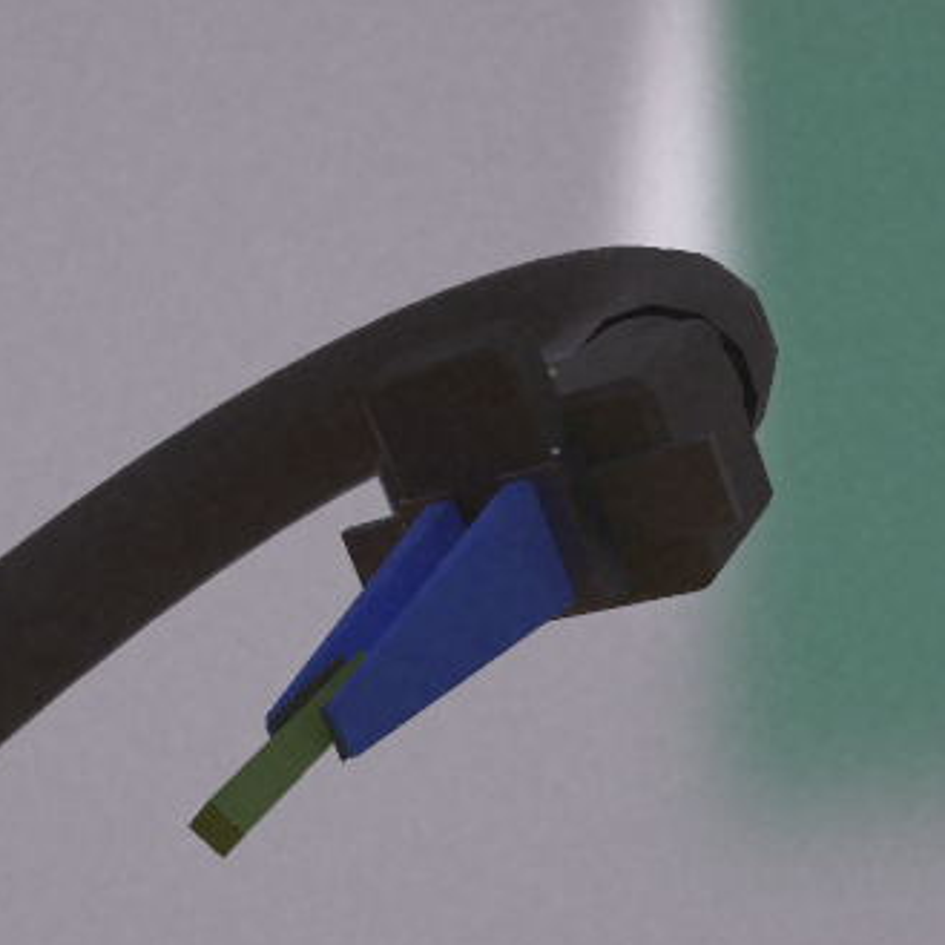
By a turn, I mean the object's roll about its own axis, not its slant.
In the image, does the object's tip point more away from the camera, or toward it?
toward
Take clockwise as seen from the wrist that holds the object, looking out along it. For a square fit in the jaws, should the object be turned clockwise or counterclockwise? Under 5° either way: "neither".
counterclockwise
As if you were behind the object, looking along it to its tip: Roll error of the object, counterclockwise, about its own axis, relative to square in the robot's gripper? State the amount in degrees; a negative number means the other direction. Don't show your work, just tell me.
-32
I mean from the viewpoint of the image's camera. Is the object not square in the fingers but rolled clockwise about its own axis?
no
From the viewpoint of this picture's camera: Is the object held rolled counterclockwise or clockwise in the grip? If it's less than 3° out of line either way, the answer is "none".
counterclockwise
